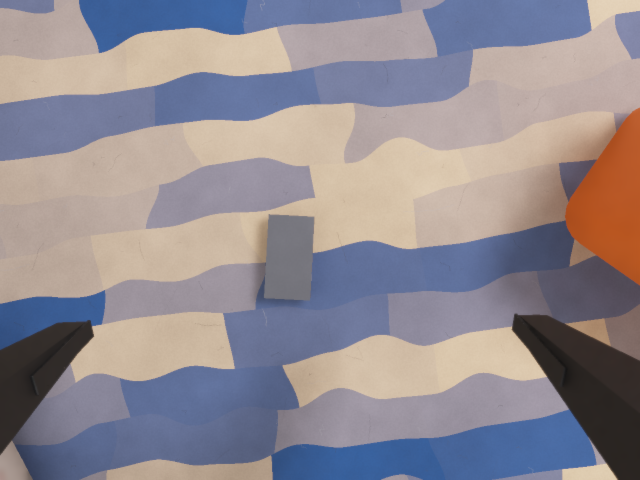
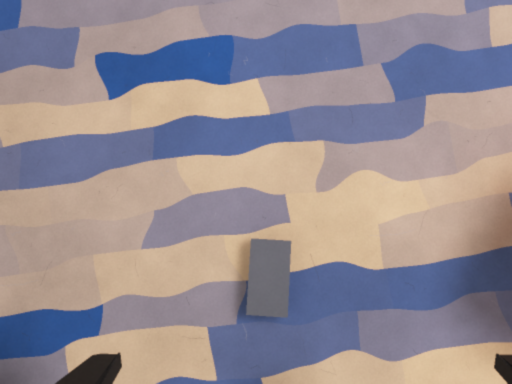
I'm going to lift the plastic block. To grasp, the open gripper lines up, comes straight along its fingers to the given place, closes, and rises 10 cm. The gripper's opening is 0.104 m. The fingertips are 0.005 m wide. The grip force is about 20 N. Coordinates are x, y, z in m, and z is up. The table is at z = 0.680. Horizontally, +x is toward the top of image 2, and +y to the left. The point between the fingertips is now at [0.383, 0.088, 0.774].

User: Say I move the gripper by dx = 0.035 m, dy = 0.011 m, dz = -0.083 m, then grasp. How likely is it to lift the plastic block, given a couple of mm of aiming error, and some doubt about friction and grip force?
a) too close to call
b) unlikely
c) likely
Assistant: a

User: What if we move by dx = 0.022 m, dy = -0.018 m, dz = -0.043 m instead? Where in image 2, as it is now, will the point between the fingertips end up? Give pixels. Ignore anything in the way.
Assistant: [337, 268]

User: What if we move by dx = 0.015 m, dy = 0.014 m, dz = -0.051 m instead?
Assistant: [258, 281]

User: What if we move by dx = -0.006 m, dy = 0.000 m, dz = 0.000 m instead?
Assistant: [305, 382]

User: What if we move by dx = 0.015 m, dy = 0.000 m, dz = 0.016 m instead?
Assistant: [310, 315]
